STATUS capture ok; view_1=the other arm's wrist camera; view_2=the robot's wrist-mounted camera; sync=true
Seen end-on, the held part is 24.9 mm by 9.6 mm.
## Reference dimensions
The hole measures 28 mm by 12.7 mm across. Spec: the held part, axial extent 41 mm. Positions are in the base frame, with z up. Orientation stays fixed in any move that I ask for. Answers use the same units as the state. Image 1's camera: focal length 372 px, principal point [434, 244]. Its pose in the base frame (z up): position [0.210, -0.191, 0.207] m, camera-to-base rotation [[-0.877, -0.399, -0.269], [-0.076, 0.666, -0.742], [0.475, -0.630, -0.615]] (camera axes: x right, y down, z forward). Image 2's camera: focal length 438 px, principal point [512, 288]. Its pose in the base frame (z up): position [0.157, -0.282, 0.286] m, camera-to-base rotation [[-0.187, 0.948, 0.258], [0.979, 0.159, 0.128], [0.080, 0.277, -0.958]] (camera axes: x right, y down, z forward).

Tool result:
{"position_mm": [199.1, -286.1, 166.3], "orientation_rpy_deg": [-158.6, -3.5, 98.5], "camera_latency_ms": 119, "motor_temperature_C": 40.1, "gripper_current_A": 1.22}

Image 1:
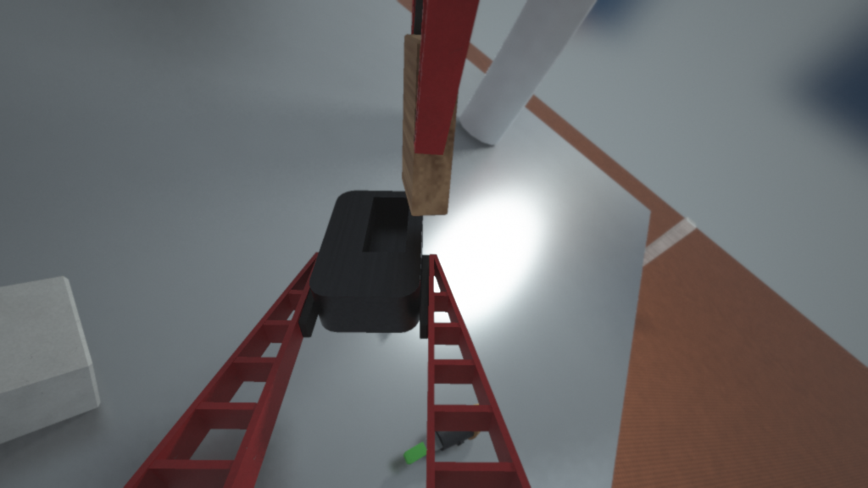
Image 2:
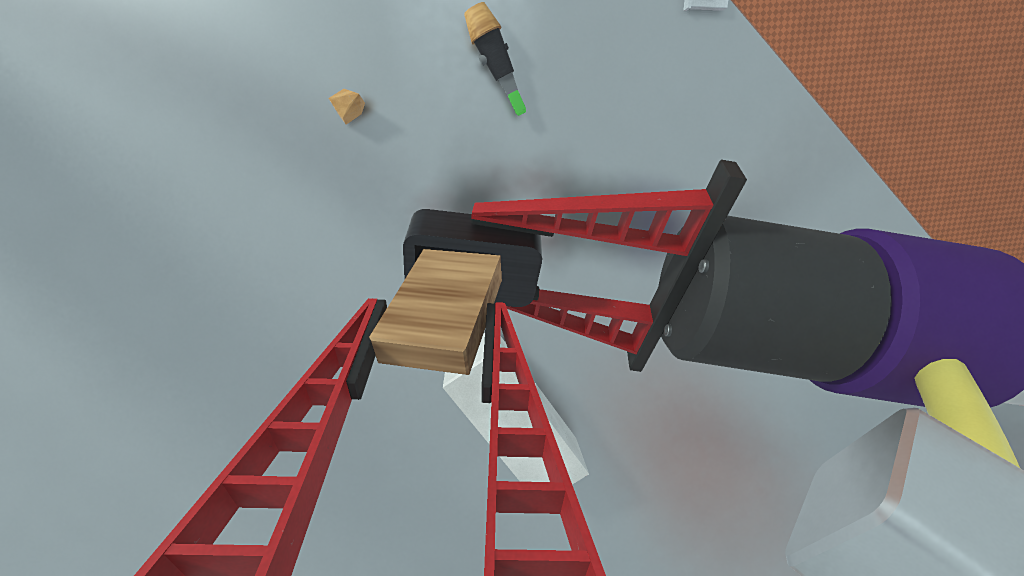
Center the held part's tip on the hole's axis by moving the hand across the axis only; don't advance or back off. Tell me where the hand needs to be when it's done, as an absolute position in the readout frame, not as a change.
[209.3, -289.1, 161.0]

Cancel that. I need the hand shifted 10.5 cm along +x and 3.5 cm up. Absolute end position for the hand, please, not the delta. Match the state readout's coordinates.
[304.1, -286.1, 201.3]

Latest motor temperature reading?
40.1 C
